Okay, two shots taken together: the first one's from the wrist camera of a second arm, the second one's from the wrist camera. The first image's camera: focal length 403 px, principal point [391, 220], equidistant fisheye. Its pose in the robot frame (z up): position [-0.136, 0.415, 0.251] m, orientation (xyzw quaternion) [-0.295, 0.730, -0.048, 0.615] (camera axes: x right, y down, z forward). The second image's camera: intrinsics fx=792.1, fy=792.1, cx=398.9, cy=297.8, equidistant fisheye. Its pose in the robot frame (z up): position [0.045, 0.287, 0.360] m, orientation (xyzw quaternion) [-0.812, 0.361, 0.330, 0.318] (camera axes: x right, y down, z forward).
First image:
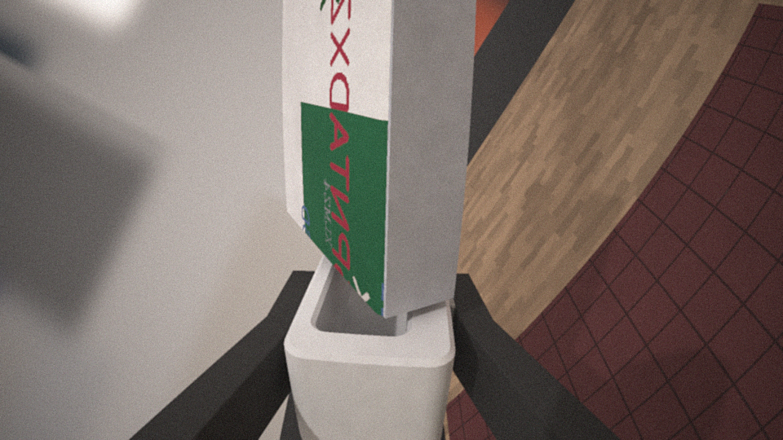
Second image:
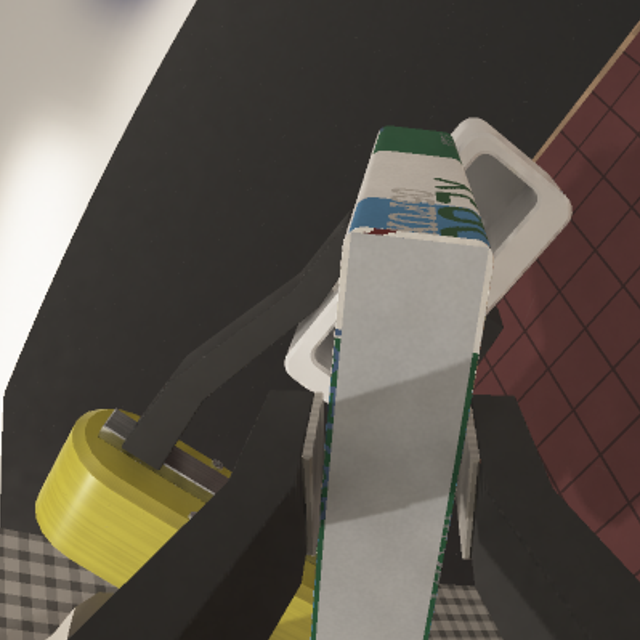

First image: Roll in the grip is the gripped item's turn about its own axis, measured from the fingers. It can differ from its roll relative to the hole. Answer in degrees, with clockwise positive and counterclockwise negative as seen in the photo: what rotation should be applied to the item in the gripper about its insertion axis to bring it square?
-5°
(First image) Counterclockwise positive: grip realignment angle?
+5°
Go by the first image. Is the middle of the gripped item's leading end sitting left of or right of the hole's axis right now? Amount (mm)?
Left, 8 mm
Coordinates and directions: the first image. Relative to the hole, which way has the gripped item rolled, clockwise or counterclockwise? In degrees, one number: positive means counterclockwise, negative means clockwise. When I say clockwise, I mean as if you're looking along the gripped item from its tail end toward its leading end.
+32
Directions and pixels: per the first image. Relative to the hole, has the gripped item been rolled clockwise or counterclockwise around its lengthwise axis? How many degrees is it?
Counterclockwise, 32°
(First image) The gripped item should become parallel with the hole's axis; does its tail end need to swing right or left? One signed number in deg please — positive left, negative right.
0
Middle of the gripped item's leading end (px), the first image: [351, 243]
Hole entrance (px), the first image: [375, 252]
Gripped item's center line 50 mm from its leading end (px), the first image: [351, 83]
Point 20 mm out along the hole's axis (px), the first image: [375, 193]
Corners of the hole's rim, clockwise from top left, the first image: [358, 207], [411, 209], [406, 334], [312, 327]
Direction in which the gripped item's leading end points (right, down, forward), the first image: [-0.03, 0.93, 0.36]
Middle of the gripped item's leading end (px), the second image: [400, 269]
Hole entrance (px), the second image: [422, 280]
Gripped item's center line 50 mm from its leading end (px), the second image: [397, 334]
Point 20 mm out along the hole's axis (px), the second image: [422, 304]
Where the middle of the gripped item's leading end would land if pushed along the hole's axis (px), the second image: [400, 266]
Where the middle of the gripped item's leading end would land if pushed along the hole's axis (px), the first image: [351, 252]
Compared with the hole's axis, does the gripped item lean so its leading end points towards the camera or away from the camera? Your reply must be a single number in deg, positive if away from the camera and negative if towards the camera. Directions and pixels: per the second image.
0
